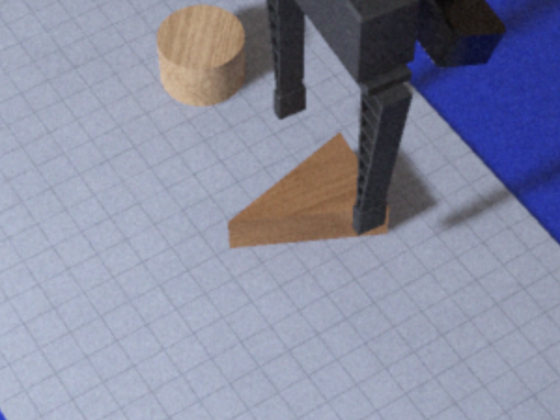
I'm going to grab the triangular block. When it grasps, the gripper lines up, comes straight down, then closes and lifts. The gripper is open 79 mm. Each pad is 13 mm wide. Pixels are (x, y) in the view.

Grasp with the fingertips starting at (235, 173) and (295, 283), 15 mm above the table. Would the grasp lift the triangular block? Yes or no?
Yes
